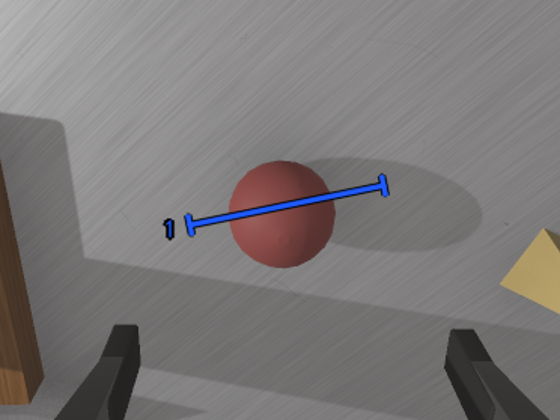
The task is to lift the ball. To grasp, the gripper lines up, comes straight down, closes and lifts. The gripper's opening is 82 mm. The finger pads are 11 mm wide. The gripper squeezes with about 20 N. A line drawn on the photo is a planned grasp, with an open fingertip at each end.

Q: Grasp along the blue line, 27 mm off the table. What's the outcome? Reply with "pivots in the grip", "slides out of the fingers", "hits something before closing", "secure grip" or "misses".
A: secure grip
